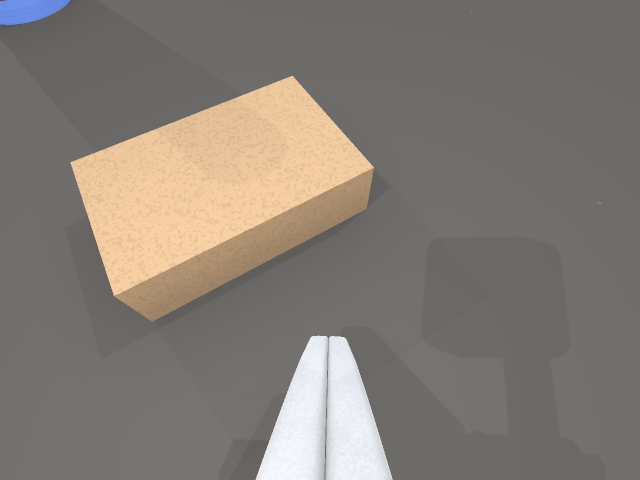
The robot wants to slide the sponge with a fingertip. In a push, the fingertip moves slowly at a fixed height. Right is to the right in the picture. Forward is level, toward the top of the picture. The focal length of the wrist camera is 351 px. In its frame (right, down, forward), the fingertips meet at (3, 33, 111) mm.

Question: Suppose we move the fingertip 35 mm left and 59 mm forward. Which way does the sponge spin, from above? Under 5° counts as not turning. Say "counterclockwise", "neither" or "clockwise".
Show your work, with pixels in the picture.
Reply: The push goes from (328, 342) to (239, 193).
In the picture, it goes mostly up.
The center of mass is at (228, 187). Projected to the push's height, it's at (222, 171).
The push's line passes through the center of mass.
Pushing up, through the center of mass, slides it with almost no turn.
Answer: neither
